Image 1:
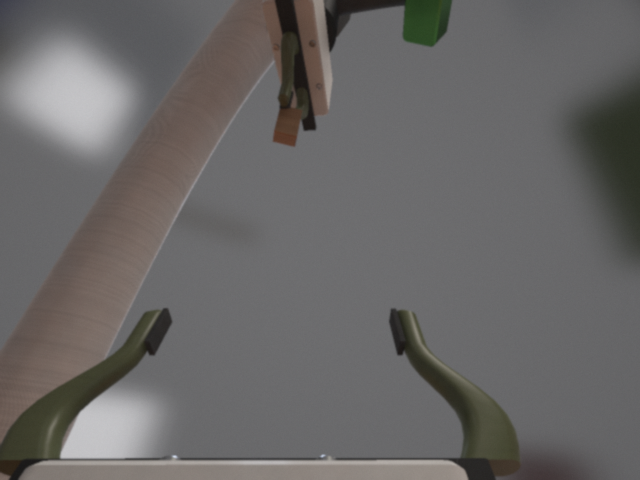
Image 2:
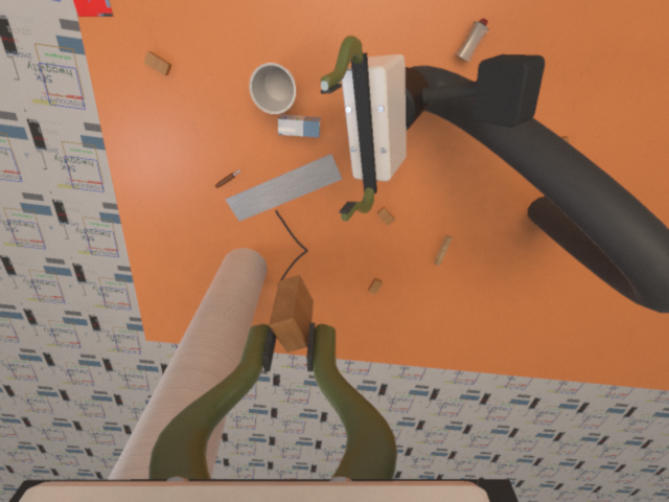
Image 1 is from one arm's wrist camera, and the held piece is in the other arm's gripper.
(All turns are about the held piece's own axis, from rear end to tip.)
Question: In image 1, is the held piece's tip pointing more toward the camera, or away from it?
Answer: Toward
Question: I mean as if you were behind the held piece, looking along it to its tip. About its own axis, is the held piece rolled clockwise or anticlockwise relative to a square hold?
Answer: Anticlockwise
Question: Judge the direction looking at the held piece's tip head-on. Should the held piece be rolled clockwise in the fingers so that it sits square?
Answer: No
